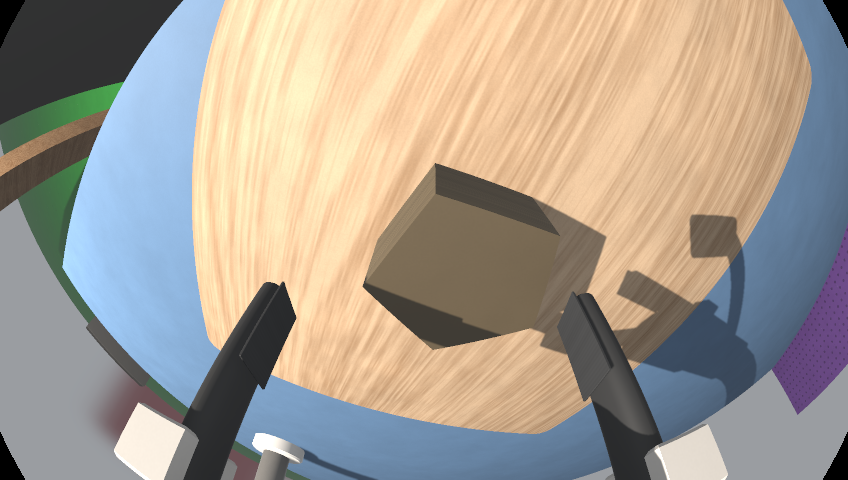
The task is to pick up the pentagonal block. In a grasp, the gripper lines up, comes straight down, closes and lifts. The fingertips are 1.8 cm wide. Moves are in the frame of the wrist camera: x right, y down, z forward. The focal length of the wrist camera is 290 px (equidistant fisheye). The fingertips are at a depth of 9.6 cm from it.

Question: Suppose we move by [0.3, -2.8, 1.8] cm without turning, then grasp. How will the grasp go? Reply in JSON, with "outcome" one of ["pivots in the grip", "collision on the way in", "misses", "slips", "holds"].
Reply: {"outcome": "holds"}
